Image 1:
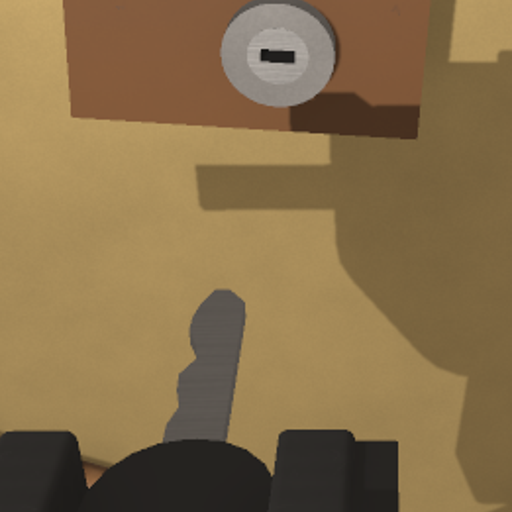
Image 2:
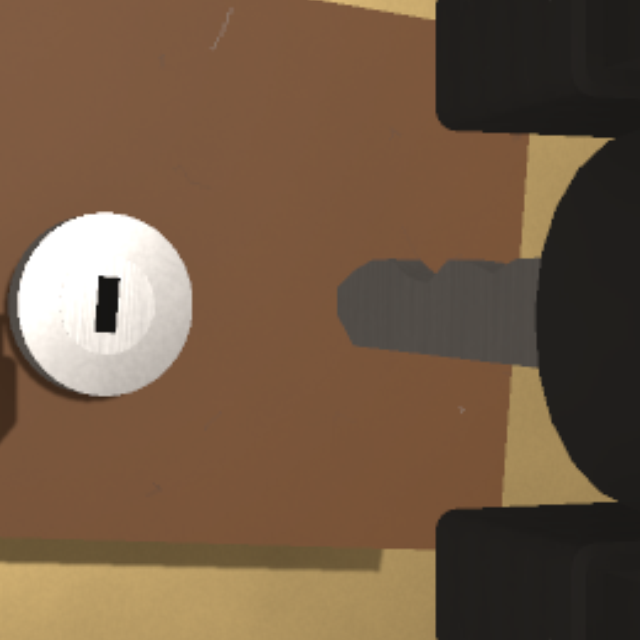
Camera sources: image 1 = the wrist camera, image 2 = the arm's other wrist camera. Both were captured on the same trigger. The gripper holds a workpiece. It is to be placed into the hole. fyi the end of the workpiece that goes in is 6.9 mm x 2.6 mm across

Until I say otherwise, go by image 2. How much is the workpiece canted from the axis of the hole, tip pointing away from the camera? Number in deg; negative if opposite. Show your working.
Tip at [351, 300]
30 mm back along its center line: [570, 313]
If it were straight, that would be at [569, 299]
The difference has a component of 0.3 px away from the camera
At about 13.59 px/mm, that's 0.3 / 13.59 = 0.0 mm
Its back end leans asin(0.0 / 30) = 0° that way
Final answer: 0
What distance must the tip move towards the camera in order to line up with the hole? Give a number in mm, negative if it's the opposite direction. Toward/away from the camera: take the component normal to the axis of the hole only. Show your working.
Image 2: tip at [351, 300], hole at [107, 304]
Image 1: tip at [222, 296], hole at [277, 56]
Let g be the gap along the axis, d the offset away from image 2's camera, and s the offset downward in image 2
s ≈ -0.3 mm
In image 2 it looks 19.7 mm out along the axis: 0.3 g + 0.95 d = 19.7
In image 1 it looks 35.1 mm out along the axis: 0.42 g - 0.87 d - 0.26 s = 35.1
Solving: g = 76.4 mm, d = -3.4 mm
Final answer: -3.4
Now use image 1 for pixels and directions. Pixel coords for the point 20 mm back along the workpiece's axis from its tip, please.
[203, 396]
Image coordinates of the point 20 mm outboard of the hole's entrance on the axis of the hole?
[267, 98]
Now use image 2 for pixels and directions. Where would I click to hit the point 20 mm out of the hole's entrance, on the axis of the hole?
[158, 304]
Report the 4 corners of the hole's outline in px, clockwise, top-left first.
[98, 275], [120, 277], [115, 333], [94, 331]
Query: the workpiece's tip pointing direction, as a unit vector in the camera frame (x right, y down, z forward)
[-0.36, -0.04, 0.93]
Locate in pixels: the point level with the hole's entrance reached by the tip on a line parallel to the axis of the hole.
[82, 302]
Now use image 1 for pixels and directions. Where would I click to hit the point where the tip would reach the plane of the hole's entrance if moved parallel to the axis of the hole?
[277, 71]
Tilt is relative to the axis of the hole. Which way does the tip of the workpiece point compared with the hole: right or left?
Left
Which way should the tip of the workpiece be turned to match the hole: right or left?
Right
